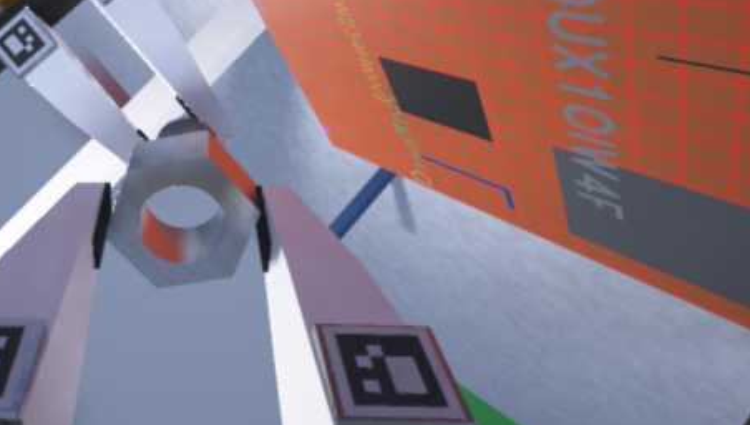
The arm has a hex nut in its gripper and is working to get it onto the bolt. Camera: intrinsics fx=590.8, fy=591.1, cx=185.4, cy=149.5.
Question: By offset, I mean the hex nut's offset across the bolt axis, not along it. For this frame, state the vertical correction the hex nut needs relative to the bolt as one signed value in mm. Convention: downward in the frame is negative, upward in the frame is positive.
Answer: +10.8 mm
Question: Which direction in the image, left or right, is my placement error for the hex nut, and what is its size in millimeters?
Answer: Left, 0.8 mm
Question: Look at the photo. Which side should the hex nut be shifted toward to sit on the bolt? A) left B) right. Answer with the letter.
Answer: B
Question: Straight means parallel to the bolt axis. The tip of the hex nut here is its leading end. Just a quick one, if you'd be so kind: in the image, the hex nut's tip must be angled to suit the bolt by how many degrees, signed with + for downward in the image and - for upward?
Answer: +21°
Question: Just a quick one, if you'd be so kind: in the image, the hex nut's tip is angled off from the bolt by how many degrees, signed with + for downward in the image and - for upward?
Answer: -21°
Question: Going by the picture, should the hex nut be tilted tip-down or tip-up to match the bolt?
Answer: tip-down
